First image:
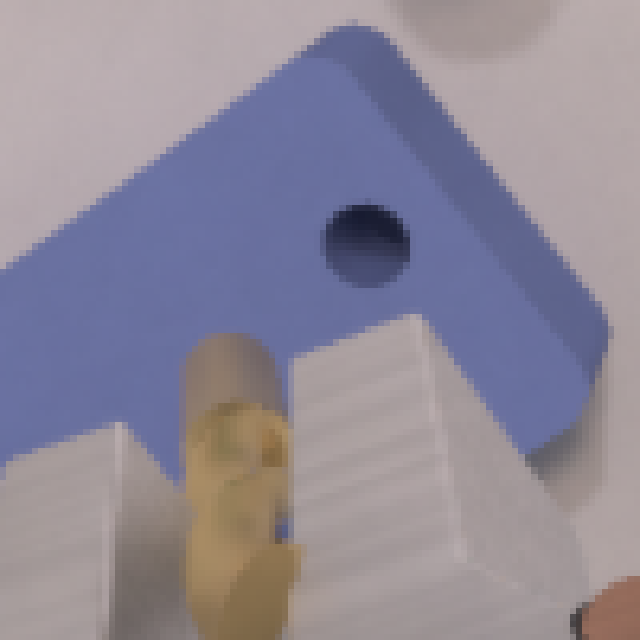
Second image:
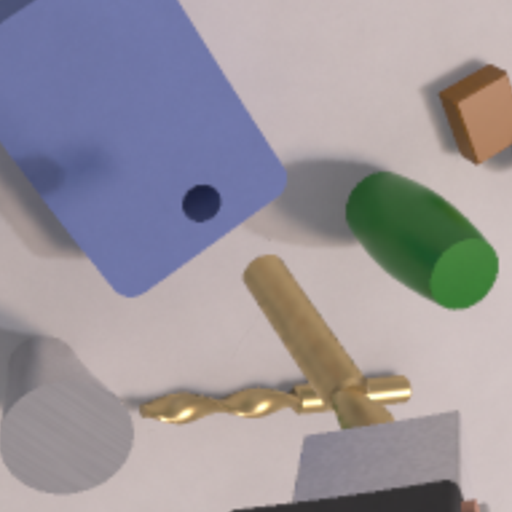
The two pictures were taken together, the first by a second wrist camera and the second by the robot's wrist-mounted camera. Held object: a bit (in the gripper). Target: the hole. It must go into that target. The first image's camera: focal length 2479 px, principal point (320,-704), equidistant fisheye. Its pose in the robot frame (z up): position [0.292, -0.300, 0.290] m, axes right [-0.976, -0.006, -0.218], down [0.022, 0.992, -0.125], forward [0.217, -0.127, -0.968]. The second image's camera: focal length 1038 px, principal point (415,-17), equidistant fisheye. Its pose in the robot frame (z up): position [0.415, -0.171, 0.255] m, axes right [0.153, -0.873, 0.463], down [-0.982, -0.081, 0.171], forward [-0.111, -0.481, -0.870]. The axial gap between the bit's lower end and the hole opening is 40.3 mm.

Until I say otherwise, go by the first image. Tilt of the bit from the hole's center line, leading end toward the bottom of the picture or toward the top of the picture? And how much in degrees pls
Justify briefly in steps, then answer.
Leading end at (229,376)
50 mm back along its center line: (246,514)
If it were straight, that would be at (29,597)
The difference has a component of 92.4 px toward the top of the picture
At about 14.3 px/mm, that's 92.4 / 14.3 = 6.5 mm
Its back end leans asin(6.5 / 50) = 7° that way, so its leading end points toward the bottom of the picture
Answer: down, 7 degrees
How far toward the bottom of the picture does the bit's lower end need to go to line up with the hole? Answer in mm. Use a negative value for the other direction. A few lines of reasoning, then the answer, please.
Leading end at (229,376), hole at (366,245)
Gap along the axis ≈ 40.3 mm
Pushed straight in, it lands at (335,257)
Its miss has a component of 13.0 px toward the bottom of the picture
Scale that way ≈ 9.77 px/mm
Offset = 13.0 / 9.77 = 1.3 mm
Answer: -1.3
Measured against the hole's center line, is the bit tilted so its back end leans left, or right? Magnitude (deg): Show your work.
Leading end at (229,376)
50 mm back along its center line: (246,514)
If it were straight, that would be at (29,597)
The difference has a component of 209.4 px right
At about 15.48 px/mm, that's 209.4 / 15.48 = 13.5 mm
Its back end leans asin(13.5 / 50) = 16° that way, so its leading end points left
Answer: right, 16 degrees
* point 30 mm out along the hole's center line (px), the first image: (295,330)
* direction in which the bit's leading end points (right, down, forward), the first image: [-0.06, 0.26, 0.97]
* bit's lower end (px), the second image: (261,268)
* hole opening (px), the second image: (201,203)
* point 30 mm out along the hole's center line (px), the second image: (247,260)
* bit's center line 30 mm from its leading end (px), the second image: (341,387)
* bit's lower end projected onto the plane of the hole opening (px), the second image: (197,189)
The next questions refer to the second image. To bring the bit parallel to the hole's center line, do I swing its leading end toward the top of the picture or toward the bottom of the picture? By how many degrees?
down, 17 degrees
